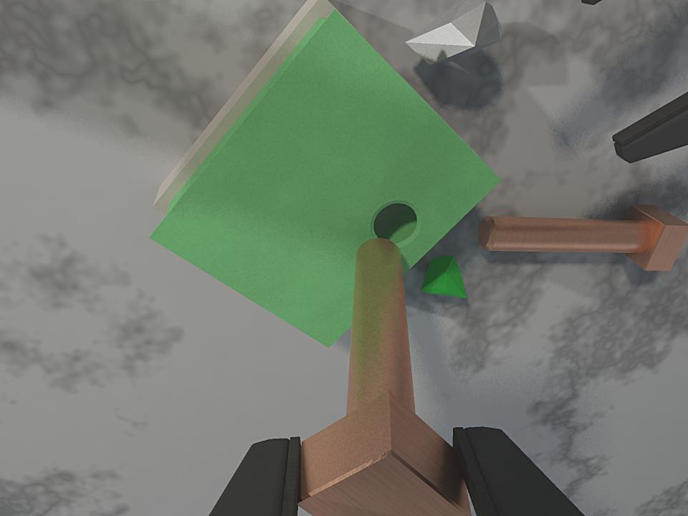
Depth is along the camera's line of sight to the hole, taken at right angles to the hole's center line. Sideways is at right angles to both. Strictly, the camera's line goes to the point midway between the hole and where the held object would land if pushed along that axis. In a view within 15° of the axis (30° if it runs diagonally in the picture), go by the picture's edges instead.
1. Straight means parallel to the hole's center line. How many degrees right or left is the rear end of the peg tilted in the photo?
12° left.

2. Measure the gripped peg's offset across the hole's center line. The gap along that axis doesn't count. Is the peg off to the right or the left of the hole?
It's off to the left.

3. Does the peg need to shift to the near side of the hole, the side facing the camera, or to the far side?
near

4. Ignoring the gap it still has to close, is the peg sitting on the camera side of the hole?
No

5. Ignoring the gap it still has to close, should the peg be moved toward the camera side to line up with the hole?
Yes
